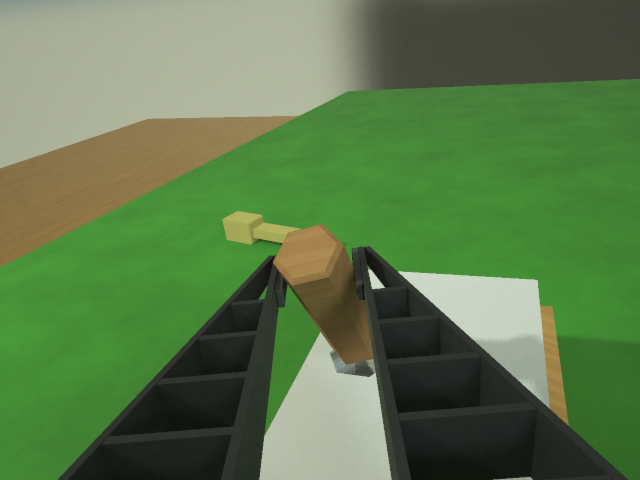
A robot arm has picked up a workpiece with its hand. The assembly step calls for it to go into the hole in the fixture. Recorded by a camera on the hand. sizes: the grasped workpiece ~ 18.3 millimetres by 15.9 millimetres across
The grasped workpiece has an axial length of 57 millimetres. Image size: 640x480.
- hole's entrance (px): (360, 356)
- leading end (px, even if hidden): (356, 340)
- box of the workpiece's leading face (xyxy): [335, 320, 378, 361]
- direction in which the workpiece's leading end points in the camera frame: [0.27, 0.54, 0.80]
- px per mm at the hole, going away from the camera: 1.8
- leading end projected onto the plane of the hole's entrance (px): (358, 359)
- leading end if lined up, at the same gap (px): (358, 337)
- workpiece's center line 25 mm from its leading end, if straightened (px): (350, 275)
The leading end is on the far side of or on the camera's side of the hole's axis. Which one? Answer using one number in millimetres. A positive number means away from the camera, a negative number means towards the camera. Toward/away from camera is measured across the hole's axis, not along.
-1.9
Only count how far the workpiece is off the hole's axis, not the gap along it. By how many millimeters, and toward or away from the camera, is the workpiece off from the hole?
1.9 mm toward the camera.
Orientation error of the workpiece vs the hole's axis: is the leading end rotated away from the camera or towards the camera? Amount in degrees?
30° away
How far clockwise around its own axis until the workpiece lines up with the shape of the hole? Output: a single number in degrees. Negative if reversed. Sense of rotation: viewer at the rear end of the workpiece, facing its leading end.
19
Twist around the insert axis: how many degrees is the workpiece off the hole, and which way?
19°, counterclockwise
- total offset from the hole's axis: 2.0 mm
